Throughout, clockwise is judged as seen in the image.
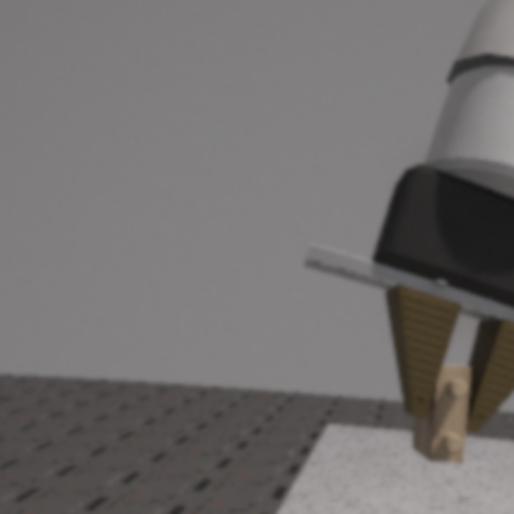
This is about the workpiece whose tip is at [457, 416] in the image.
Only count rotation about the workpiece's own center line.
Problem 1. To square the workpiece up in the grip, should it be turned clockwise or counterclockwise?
Clockwise
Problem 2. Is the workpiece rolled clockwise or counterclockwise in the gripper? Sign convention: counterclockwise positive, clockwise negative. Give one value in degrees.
12
